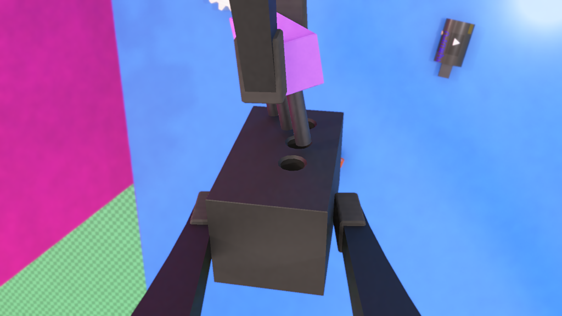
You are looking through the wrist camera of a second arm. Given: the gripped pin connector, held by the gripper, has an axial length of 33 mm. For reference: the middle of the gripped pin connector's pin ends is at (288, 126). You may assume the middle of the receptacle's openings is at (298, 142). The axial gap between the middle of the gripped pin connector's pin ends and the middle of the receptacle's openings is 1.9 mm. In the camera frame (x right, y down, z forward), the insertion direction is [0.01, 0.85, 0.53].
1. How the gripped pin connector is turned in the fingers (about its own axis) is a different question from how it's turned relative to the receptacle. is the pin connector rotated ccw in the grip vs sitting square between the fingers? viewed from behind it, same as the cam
yes

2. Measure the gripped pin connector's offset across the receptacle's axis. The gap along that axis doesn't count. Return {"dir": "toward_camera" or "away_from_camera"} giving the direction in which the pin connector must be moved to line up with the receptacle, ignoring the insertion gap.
{"dir": "toward_camera"}

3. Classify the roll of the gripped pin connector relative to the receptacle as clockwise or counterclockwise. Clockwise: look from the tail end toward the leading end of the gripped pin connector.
Counterclockwise

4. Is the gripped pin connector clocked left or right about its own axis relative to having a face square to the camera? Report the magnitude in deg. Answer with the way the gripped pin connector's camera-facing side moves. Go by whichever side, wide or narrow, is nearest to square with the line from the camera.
Right, 17 deg

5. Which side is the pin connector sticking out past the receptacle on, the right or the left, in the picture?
left

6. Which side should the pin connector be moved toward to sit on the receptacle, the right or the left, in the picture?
right

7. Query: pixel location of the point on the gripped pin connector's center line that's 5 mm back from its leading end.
(285, 112)

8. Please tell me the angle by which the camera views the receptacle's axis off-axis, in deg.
60 deg

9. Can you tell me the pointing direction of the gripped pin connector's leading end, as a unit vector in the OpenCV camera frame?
[0.18, 0.84, 0.51]

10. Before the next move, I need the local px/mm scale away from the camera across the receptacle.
1.6

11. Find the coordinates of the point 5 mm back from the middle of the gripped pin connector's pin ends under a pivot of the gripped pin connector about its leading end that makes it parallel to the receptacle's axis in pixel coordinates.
(288, 112)

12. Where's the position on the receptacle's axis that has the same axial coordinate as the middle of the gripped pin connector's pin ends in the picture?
(298, 136)

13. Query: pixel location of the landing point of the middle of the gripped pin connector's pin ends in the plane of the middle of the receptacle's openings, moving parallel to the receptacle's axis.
(288, 131)
